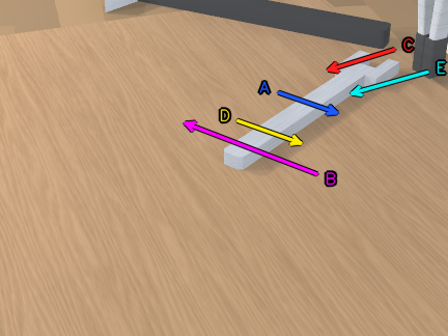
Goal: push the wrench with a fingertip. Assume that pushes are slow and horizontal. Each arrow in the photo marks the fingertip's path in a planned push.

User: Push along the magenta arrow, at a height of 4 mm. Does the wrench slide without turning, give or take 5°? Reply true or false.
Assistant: false
